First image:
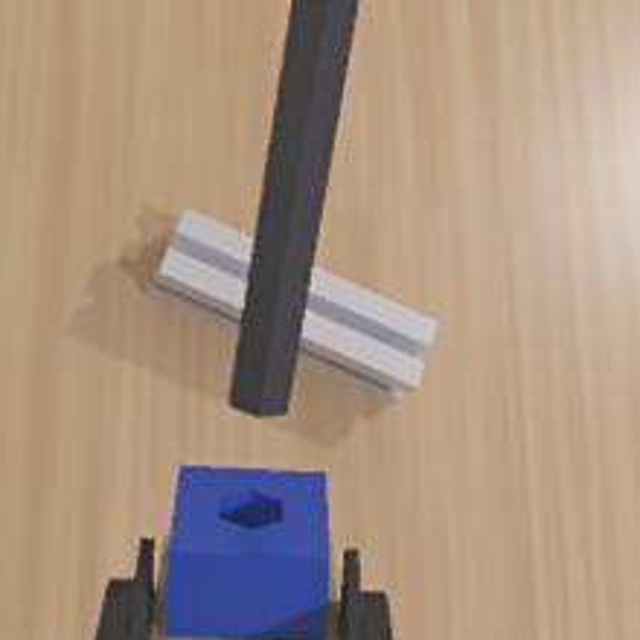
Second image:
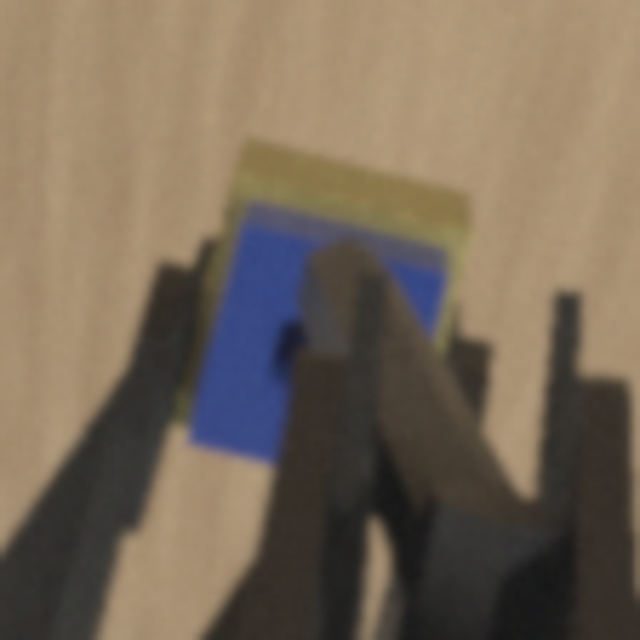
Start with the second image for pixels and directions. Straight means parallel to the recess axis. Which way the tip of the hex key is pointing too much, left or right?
It points too much to the left.

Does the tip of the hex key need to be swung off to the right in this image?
Yes.

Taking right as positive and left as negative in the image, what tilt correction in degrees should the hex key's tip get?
7°

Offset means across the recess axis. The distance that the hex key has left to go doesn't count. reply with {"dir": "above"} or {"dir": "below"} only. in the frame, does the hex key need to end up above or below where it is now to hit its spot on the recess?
{"dir": "below"}

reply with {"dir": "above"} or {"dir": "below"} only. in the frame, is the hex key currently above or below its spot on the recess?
{"dir": "above"}

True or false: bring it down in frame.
True

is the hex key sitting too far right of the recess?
yes
